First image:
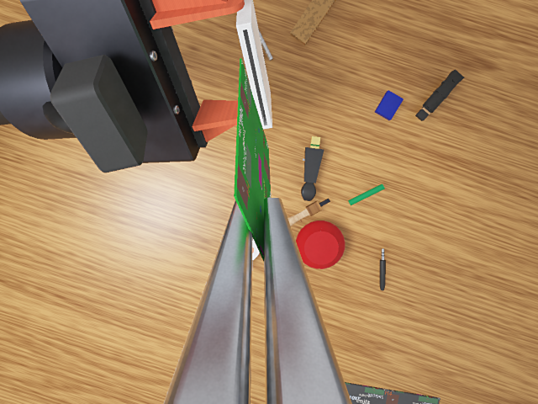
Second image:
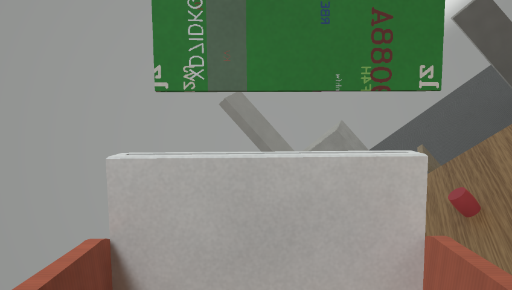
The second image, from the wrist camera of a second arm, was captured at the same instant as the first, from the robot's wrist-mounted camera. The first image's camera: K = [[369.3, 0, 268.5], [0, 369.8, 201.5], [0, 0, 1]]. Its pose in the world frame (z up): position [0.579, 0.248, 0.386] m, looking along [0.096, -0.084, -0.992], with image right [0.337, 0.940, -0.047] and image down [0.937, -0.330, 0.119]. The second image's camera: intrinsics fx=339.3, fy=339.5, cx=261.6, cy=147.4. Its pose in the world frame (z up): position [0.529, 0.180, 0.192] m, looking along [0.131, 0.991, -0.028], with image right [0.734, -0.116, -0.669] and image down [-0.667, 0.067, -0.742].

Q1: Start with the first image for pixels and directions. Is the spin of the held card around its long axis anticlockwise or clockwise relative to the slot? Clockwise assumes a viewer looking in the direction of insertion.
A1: anticlockwise
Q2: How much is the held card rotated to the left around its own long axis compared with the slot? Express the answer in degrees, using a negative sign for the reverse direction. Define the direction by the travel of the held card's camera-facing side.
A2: 3.4
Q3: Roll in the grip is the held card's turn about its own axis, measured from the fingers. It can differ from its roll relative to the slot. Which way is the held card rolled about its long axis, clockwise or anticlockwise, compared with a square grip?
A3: anticlockwise
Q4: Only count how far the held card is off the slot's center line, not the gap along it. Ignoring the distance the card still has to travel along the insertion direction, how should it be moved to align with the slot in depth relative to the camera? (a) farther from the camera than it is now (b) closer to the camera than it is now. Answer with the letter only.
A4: b
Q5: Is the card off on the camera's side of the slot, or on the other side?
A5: the other side
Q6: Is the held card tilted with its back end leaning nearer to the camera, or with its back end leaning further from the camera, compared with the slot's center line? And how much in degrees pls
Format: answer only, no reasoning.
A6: further, 0.1°
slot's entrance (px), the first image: [256, 82]
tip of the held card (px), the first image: [255, 107]
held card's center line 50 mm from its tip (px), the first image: [256, 175]
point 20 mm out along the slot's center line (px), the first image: [256, 104]
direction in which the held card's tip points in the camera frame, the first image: [-0.03, -0.75, 0.66]
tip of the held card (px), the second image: [301, 91]
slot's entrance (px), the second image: [266, 153]
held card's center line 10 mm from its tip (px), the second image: [301, 37]
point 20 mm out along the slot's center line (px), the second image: [265, 49]
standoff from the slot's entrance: 0.0118 m
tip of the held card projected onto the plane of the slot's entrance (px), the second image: [301, 154]
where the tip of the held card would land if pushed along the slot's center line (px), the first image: [255, 94]
